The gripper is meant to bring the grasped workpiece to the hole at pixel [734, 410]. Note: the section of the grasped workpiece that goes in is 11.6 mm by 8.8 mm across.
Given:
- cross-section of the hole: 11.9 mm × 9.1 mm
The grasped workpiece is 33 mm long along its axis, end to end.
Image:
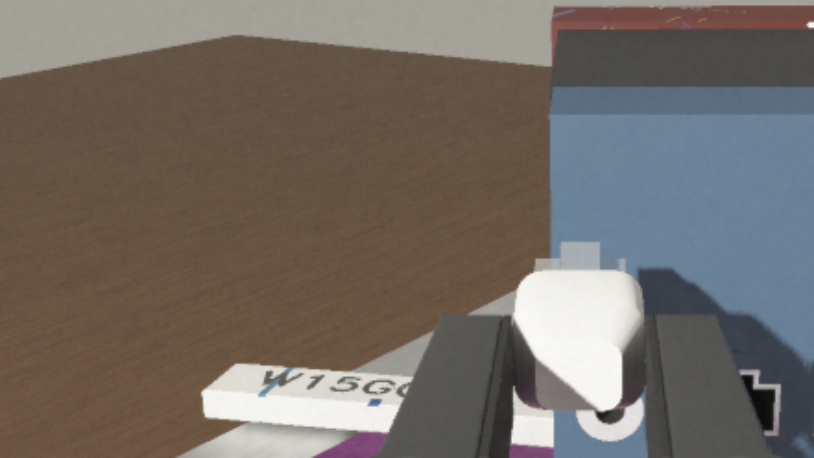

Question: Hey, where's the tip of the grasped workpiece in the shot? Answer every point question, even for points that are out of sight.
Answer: (580, 281)
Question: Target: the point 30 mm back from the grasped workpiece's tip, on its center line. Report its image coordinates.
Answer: (578, 365)
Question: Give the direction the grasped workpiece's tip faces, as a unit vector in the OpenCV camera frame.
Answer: [0.00, -0.39, 0.92]
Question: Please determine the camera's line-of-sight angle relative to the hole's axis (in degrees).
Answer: 24 degrees
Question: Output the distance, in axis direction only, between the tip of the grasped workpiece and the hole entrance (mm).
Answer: 18.7 mm
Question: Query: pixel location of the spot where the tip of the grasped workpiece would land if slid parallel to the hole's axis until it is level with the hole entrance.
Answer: (581, 241)
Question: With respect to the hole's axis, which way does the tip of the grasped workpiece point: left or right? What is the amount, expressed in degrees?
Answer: 0 degrees
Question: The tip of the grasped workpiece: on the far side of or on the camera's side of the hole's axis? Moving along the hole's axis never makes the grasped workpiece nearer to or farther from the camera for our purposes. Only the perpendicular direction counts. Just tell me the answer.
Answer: camera's side
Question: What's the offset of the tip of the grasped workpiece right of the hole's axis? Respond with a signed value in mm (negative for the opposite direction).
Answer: -19.1
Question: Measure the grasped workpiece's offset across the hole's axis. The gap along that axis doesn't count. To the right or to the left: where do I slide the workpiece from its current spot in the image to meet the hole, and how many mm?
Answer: To the right, 19.1 mm
